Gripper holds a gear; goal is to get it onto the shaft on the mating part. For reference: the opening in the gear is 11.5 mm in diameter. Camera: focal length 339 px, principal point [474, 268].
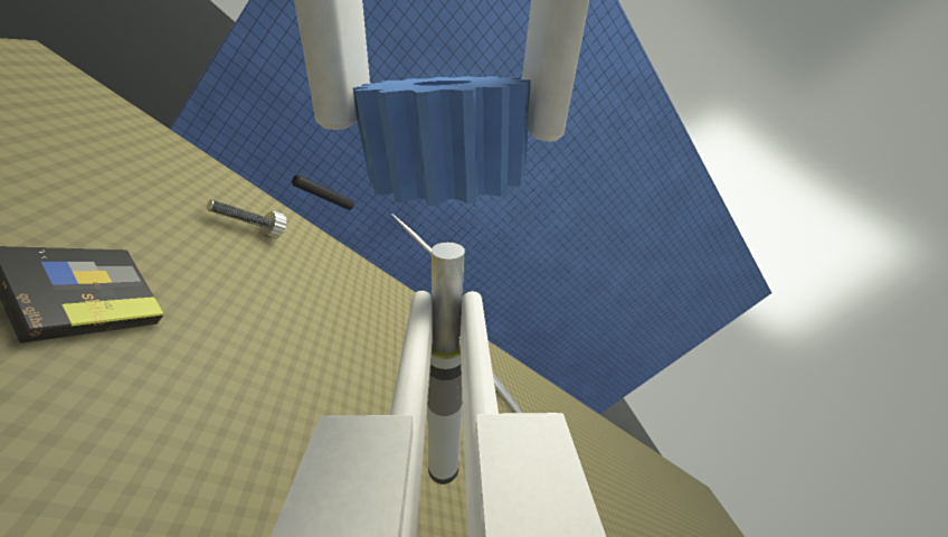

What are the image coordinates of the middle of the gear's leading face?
[448, 176]
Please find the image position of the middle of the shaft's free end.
[448, 250]
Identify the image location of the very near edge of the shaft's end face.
[447, 258]
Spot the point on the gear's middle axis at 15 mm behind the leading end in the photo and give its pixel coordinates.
[443, 101]
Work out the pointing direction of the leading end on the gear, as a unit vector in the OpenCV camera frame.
[0.03, 0.84, 0.54]
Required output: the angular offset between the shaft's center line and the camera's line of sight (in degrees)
60.3°
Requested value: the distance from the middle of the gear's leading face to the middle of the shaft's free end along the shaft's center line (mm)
26.3 mm
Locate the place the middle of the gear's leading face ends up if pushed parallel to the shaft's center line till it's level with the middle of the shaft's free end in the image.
[446, 274]
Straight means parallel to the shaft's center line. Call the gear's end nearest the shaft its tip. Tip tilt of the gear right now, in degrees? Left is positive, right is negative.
-5.1°
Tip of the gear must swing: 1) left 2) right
1
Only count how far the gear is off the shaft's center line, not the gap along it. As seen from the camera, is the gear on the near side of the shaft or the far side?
near
